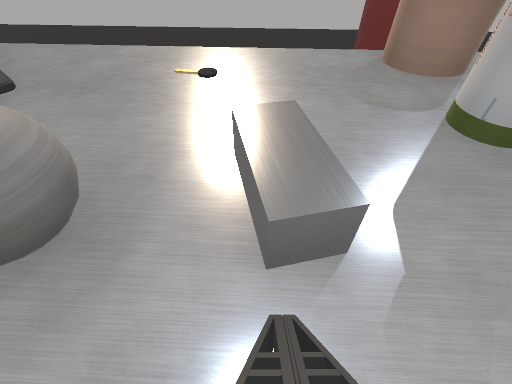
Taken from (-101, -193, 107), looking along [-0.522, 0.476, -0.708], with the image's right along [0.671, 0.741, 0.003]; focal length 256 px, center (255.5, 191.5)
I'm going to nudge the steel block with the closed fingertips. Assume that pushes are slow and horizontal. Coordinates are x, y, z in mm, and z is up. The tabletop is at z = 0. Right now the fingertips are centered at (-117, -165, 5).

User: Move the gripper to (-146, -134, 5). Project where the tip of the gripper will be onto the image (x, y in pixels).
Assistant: (281, 233)

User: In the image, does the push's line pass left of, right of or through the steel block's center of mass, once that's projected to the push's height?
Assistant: Through it

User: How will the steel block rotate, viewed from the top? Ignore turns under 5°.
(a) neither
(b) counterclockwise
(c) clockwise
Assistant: a

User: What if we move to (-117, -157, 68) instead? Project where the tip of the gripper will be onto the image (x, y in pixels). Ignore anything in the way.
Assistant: (332, 203)

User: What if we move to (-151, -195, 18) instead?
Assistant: (152, 301)

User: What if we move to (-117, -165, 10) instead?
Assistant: (283, 324)

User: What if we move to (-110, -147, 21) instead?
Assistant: (336, 293)

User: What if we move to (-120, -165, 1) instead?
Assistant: (275, 327)
